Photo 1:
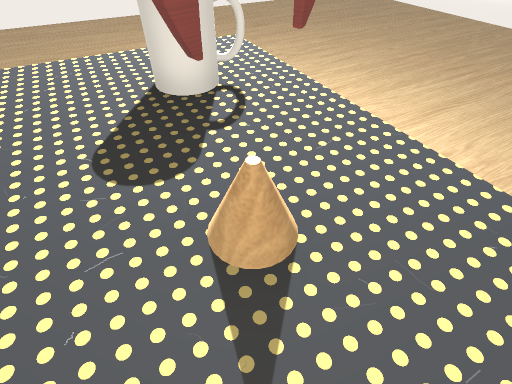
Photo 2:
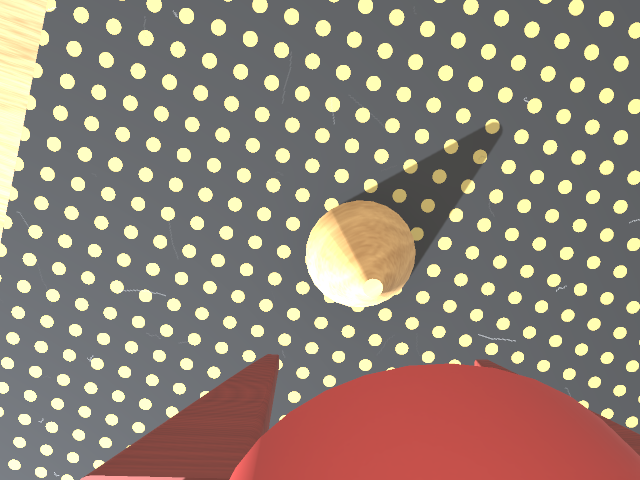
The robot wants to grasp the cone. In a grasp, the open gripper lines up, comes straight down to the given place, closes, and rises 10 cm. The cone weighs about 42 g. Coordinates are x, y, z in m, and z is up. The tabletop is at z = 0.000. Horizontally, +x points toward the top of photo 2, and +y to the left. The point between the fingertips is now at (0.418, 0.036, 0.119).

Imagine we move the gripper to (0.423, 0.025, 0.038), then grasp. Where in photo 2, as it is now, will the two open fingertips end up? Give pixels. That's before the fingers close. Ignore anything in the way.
(316, 272) and (440, 276)

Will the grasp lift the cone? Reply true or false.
true
